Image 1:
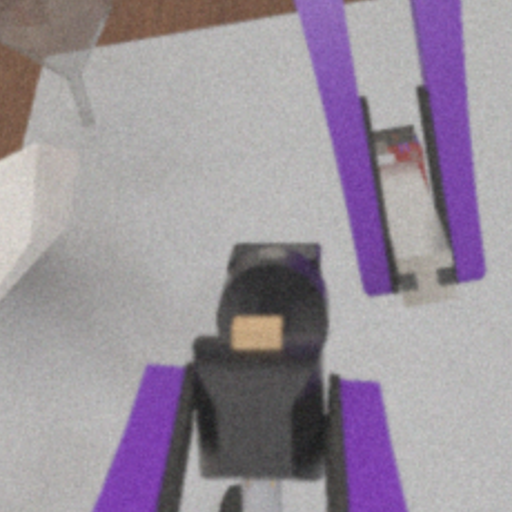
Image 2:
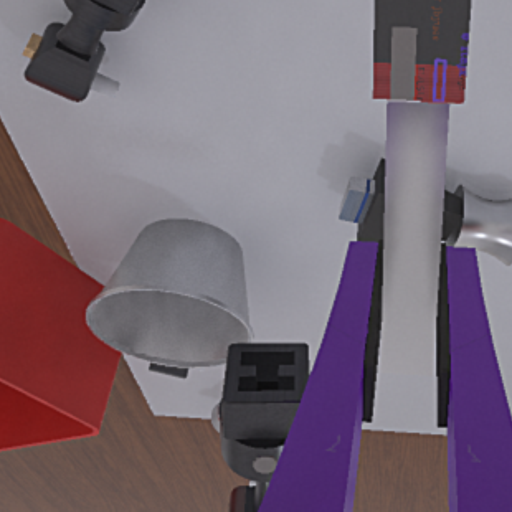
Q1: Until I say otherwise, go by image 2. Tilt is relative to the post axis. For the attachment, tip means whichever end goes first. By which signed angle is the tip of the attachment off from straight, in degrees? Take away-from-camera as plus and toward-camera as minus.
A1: +2°
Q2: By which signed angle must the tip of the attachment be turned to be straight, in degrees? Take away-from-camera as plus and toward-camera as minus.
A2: -2°
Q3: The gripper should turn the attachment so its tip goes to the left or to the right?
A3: So the tip goes to the left.
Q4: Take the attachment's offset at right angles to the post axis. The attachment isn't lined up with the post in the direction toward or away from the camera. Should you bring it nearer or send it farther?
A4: Farther
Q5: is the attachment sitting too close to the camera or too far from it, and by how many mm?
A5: too close to the camera, 1.3 mm
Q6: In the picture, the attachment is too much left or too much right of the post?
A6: Too much left
